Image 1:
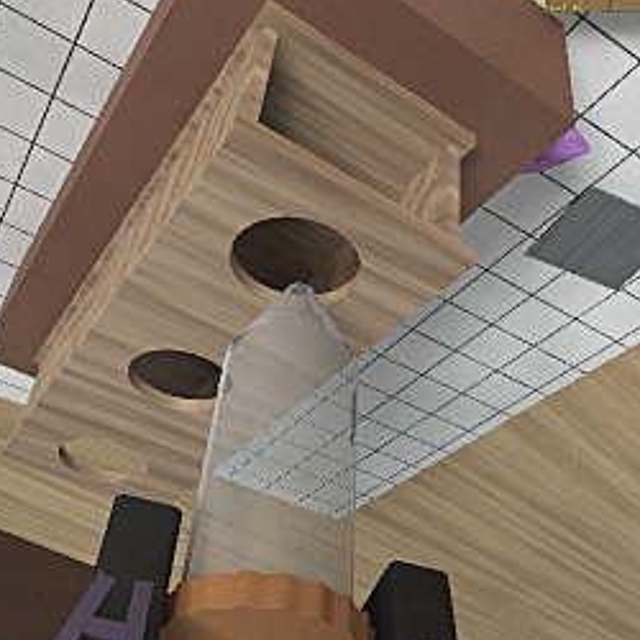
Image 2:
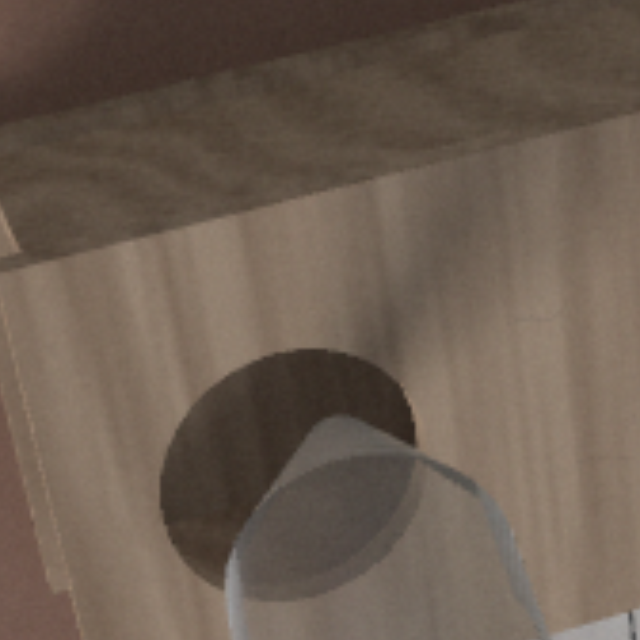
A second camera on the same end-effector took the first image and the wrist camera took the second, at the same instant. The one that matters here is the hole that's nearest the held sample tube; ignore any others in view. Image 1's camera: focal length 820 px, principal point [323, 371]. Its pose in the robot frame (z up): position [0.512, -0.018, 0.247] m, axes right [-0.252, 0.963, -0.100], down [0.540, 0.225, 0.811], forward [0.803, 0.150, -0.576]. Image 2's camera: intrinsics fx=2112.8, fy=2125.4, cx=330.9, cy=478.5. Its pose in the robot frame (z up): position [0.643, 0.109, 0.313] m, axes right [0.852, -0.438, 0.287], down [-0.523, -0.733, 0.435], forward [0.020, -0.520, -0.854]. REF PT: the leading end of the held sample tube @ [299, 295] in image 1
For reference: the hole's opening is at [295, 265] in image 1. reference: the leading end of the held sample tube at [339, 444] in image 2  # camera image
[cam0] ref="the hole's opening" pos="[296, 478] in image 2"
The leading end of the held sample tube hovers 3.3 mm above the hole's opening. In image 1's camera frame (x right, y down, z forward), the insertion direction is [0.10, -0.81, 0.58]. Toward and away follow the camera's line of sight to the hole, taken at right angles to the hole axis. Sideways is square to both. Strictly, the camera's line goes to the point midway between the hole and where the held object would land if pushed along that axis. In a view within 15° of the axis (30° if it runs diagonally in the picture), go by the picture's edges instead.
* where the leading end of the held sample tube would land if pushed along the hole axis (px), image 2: [329, 431]
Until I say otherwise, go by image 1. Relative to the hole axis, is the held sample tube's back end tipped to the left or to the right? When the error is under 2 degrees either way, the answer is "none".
none
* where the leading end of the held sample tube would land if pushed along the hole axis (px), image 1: [301, 284]
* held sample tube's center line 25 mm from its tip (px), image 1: [291, 374]
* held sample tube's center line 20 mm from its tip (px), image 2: [366, 554]
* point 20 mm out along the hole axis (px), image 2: [353, 571]
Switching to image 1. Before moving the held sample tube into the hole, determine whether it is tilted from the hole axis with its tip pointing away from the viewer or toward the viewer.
away
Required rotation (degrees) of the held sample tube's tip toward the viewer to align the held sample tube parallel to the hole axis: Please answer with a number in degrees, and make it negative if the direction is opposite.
11
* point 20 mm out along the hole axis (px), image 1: [283, 338]
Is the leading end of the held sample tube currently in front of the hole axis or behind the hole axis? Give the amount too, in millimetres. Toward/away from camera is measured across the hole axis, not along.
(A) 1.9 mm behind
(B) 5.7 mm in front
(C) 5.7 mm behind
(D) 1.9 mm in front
C
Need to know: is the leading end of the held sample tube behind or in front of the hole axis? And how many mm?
5.7 mm behind
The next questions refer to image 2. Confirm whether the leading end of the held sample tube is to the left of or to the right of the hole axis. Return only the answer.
right
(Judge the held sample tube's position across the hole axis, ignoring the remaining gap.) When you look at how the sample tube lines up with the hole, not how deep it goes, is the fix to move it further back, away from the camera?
Yes
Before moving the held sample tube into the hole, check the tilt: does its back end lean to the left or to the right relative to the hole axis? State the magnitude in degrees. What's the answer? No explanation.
11 degrees left
